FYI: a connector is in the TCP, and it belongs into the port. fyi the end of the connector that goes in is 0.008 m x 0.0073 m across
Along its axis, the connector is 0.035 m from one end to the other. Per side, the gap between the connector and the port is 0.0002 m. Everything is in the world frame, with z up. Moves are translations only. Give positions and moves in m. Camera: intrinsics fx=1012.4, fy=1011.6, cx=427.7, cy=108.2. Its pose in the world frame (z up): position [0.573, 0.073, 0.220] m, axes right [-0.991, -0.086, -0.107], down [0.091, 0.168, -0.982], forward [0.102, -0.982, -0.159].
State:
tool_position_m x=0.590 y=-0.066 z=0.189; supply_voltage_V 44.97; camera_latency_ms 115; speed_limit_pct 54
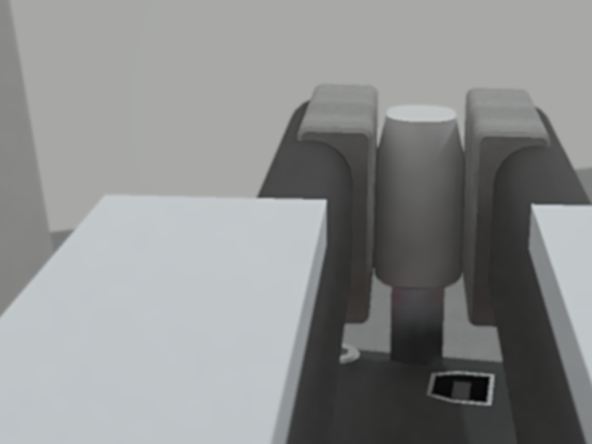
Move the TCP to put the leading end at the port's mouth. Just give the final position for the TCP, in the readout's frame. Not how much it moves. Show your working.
Now at x=0.590 y=-0.066 z=0.189
Move by x=-0.006 y=0.005 z=-0.003
x: 0.590 - 0.006 = 0.584
y: -0.066 + 0.005 = -0.061
z: 0.189 - 0.003 = 0.186
=> x=0.584 y=-0.061 z=0.186
